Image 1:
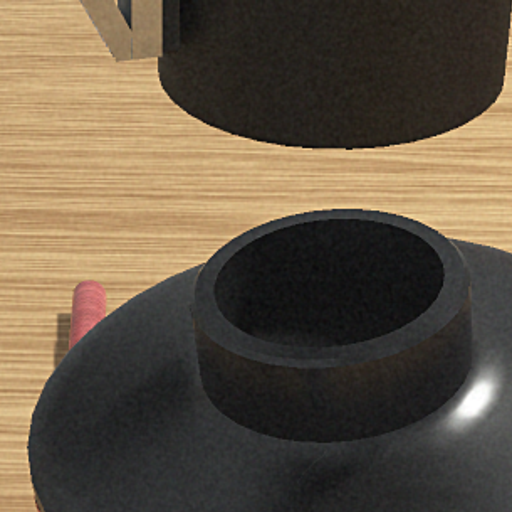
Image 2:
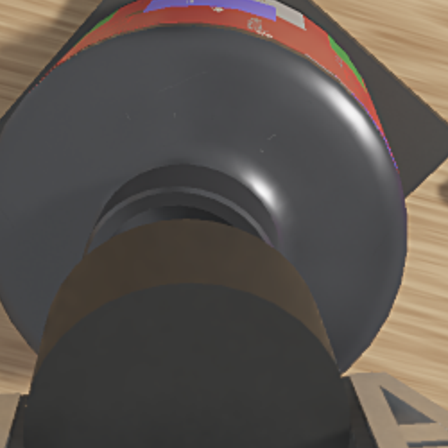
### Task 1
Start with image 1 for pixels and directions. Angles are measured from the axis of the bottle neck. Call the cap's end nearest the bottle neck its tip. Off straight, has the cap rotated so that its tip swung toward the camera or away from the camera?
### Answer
Toward the camera

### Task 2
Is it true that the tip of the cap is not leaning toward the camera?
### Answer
No

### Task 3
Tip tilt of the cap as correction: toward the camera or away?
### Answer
As correction, the tip should be tilted 3° away from the camera.

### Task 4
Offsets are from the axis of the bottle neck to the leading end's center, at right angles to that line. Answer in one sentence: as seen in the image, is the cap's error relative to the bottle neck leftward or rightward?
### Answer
Its error is rightward.

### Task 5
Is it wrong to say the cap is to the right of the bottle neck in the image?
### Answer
No

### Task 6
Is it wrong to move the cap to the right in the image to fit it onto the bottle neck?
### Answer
Yes

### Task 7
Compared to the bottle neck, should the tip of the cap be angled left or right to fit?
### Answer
Right.

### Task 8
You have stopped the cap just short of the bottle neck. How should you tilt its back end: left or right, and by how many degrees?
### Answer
Left, 7°

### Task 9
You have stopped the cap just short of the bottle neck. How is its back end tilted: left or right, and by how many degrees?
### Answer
Right, 7°

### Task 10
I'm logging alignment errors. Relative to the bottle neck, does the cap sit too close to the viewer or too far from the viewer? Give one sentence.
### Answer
It sits too far from the viewer.
